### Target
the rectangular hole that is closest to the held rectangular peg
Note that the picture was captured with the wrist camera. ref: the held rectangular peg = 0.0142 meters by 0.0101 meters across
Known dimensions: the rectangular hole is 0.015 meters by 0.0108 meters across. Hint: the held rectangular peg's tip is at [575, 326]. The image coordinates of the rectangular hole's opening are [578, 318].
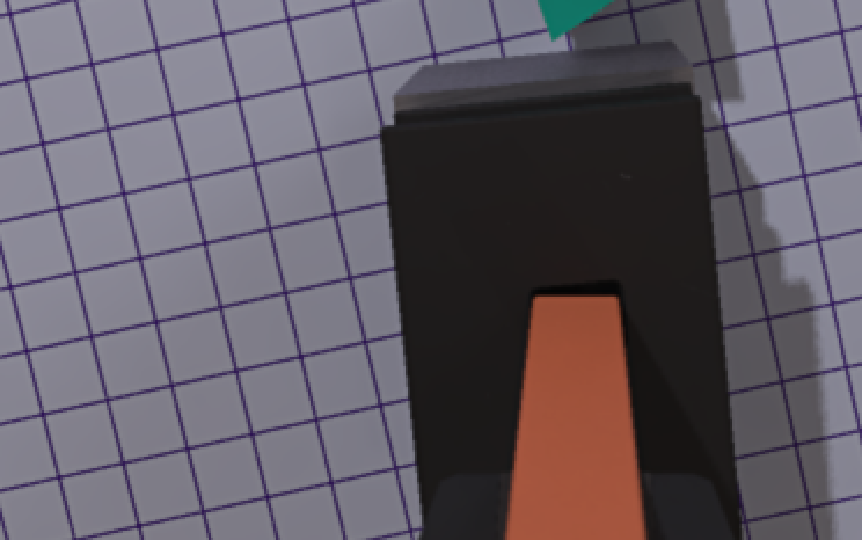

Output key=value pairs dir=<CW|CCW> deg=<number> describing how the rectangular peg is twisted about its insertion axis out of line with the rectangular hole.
dir=CW deg=5.7
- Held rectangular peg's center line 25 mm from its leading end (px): [575, 384]
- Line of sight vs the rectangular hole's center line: 18.9°
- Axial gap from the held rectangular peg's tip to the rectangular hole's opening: 2.5 mm
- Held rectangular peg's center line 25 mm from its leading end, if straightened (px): [576, 385]
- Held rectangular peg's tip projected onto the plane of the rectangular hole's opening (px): [575, 321]
